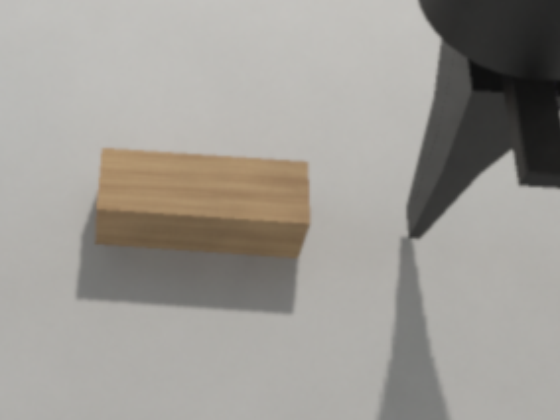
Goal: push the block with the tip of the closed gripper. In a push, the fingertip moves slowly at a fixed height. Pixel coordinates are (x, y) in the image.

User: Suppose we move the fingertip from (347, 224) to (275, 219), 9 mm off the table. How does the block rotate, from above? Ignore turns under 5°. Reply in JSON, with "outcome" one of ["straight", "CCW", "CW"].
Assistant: {"outcome": "straight"}
